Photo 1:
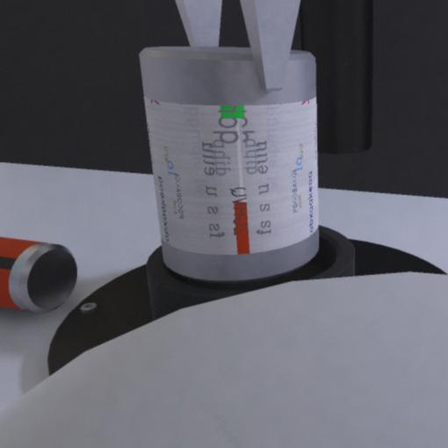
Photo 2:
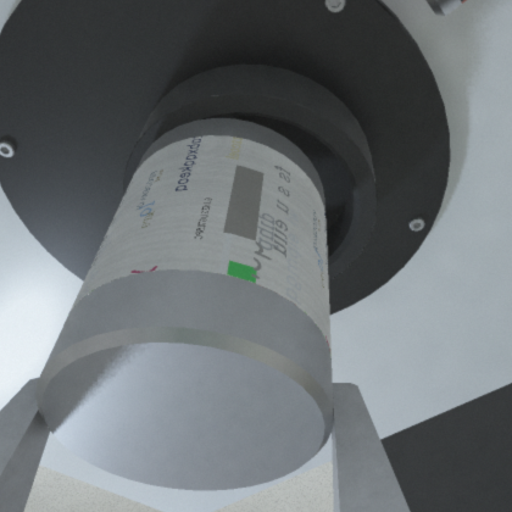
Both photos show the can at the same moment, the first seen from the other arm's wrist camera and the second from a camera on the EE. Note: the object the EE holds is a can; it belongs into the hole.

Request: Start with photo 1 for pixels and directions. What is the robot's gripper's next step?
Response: Move the can 4.8 mm to the right and 8.5 mm away from the viewer. Then push it straight in.
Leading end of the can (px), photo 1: (244, 252)
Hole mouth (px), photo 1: (255, 251)
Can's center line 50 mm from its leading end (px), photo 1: (236, 138)
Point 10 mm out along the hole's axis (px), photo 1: (254, 231)
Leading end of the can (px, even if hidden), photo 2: (231, 201)
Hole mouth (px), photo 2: (251, 212)
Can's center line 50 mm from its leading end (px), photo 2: (209, 311)
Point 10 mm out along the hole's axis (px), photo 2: (249, 230)
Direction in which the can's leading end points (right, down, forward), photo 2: [0.01, -0.65, 0.76]
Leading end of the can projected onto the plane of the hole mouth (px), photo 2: (232, 195)
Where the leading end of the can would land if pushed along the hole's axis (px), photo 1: (244, 260)
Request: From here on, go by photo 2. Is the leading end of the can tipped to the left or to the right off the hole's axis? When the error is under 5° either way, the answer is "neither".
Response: neither
